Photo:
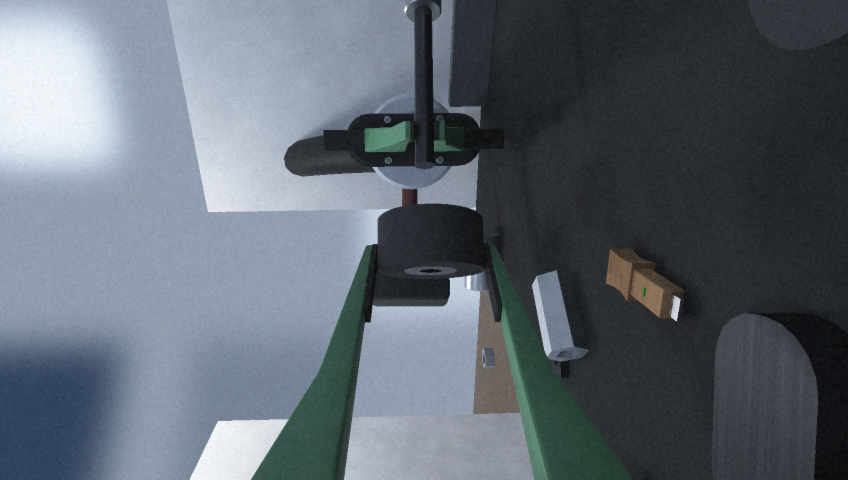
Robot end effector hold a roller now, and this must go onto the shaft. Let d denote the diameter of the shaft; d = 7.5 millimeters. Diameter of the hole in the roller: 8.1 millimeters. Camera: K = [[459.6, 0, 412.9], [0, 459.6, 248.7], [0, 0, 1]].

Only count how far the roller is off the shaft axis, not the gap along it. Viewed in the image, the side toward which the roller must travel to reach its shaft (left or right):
Left
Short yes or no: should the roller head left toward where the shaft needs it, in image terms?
Yes
